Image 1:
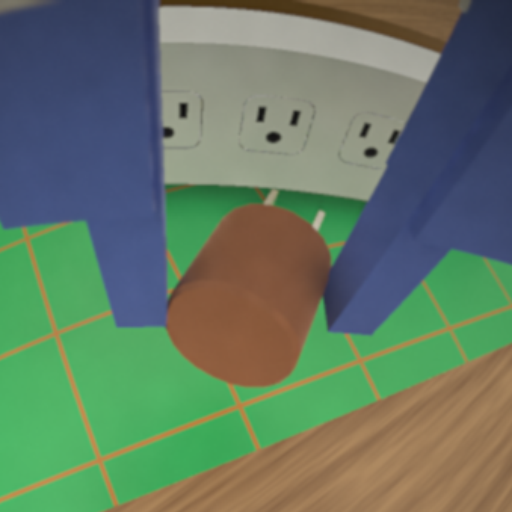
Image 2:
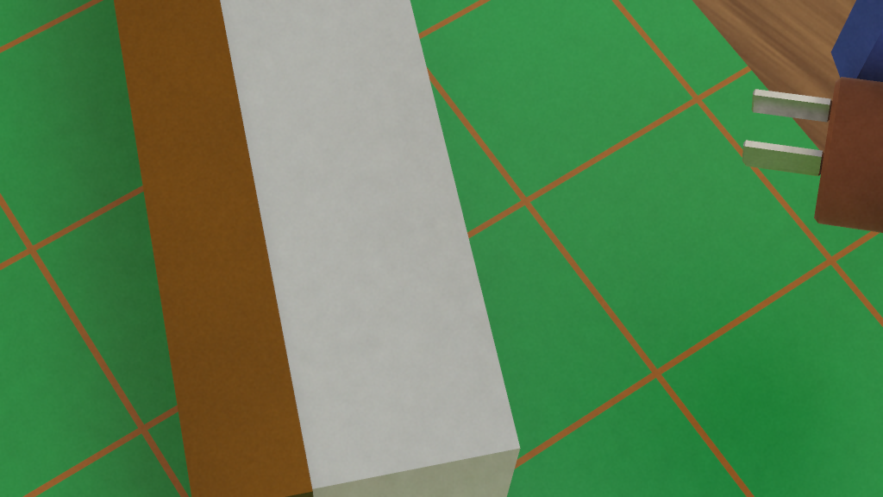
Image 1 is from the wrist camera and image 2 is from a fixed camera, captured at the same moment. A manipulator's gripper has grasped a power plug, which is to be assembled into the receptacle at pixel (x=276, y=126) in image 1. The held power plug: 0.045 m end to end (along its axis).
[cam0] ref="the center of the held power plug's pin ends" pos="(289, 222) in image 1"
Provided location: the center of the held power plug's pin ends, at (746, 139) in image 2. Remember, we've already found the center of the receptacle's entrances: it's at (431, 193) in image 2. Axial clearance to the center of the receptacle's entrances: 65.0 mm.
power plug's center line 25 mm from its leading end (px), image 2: (869, 156)
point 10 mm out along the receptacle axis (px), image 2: (476, 185)
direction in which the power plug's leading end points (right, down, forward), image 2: [-0.96, -0.15, 0.22]
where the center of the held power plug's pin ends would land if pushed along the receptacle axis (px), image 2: (441, 193)
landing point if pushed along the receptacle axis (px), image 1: (261, 93)

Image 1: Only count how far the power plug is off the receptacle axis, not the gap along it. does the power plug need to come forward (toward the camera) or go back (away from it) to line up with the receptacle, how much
back, 16.5 mm

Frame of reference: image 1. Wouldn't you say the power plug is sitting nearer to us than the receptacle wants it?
Yes

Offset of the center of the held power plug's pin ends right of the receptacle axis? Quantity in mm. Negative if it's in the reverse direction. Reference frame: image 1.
-2.2

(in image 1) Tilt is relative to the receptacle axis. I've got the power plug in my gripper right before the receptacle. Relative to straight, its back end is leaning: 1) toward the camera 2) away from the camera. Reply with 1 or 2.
1

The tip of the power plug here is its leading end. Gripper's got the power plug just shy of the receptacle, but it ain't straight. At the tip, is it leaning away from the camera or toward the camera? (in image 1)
Away

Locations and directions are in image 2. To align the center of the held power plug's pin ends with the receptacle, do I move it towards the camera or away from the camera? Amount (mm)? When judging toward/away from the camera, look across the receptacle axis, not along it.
away, 16.7 mm
